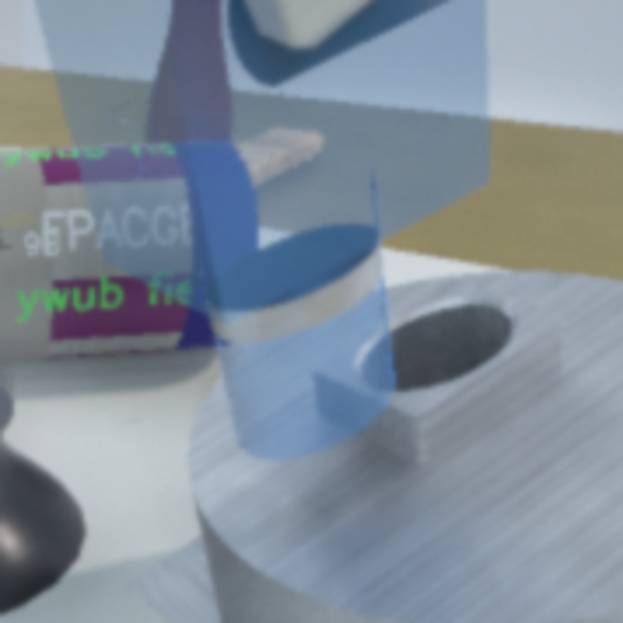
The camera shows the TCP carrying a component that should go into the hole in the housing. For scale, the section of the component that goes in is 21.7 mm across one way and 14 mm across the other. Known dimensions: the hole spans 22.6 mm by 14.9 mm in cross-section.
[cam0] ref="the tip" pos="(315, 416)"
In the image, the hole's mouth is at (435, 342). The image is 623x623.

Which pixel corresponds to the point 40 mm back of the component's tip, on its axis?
(268, 99)
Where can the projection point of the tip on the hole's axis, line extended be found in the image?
(435, 334)
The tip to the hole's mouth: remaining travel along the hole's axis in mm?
1.2 mm
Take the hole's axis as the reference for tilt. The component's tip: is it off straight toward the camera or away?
Toward, by 1.8°.
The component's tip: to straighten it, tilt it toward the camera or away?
Away, by 1.8°.
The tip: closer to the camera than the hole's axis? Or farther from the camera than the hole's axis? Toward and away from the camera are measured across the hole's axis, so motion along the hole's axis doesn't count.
Closer
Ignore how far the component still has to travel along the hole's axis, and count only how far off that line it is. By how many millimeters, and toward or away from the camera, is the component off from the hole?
15.3 mm toward the camera.
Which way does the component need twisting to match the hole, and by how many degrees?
Counterclockwise, 5.3°
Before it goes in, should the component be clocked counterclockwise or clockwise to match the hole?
counterclockwise
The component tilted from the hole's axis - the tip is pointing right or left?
Right
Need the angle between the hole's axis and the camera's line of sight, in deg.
56.5 degrees
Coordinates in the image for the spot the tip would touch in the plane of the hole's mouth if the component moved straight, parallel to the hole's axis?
(316, 424)
